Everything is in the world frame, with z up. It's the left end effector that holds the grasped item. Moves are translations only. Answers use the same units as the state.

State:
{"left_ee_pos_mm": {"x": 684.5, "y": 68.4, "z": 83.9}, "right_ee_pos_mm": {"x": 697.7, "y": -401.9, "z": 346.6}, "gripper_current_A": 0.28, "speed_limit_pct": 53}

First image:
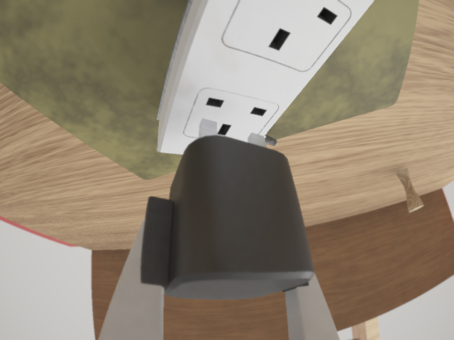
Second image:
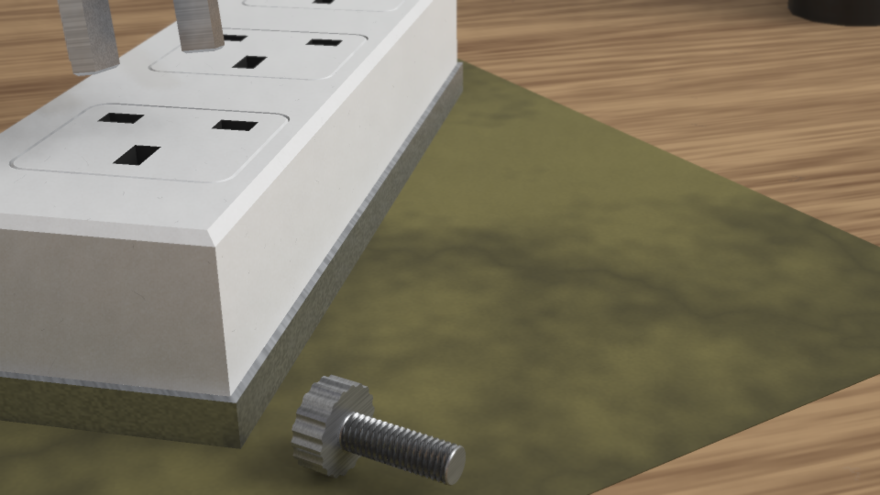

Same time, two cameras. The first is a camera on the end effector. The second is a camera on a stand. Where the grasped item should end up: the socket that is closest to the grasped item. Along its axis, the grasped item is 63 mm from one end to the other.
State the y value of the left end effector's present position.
68.4
